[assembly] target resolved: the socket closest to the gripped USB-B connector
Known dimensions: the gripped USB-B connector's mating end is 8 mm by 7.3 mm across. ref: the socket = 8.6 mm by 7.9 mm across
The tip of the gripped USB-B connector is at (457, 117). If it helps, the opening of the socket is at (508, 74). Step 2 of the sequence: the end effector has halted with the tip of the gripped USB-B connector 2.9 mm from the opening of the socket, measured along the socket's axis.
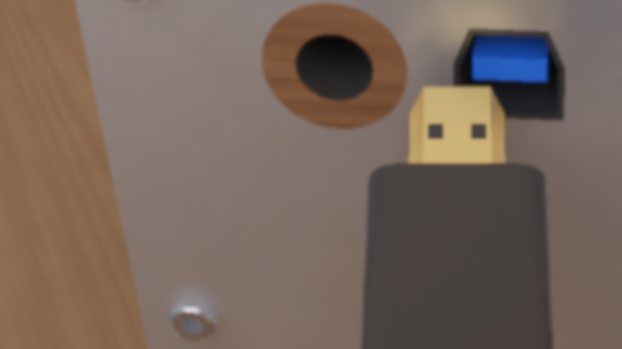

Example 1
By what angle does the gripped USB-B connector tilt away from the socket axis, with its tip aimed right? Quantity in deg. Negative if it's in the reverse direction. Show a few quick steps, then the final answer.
Tip at (457, 117)
20 mm back along its center line: (457, 289)
If it were straight, that would be at (429, 269)
The difference has a component of 30.3 px right
At about 12.61 px/mm, that's 30.3 / 12.61 = 2.4 mm
Its back end leans asin(2.4 / 20) = 7° that way, so its tip points left
Final answer: -7
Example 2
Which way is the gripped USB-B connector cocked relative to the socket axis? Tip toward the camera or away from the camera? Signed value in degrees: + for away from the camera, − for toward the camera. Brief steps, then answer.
Tip at (457, 117)
20 mm back along its center line: (457, 289)
If it were straight, that would be at (429, 269)
The difference has a component of 17.5 px away from the camera
At about 9.56 px/mm, that's 17.5 / 9.56 = 1.8 mm
Its back end leans asin(1.8 / 20) = 5° that way, so its tip points toward the camera
Final answer: -5
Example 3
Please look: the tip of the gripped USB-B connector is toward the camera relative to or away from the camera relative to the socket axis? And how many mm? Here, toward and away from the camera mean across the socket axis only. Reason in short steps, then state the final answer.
Tip at (457, 117), socket at (508, 74)
Gap along the axis ≈ 2.9 mm
Pushed straight in, it lands at (460, 97)
Its miss has a component of 30.8 px away from the camera
Scale that way ≈ 9.72 px/mm
Offset = 30.8 / 9.72 = 3.2 mm
Final answer: 3.2 mm away
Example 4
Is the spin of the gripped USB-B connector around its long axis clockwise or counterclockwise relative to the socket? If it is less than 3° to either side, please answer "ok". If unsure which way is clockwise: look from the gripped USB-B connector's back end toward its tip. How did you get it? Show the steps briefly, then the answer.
Across its tip, its midline runs from (410, 117) to (503, 117)
Matched to the socket, that would run from (410, 118) to (503, 116)
So it's rolled about 2° clockwise
Final answer: ok
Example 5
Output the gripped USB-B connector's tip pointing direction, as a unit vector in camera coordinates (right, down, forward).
[0.00, -0.82, 0.57]
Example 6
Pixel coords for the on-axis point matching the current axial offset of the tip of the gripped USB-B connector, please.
(505, 94)
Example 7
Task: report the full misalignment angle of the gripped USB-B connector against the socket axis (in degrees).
9
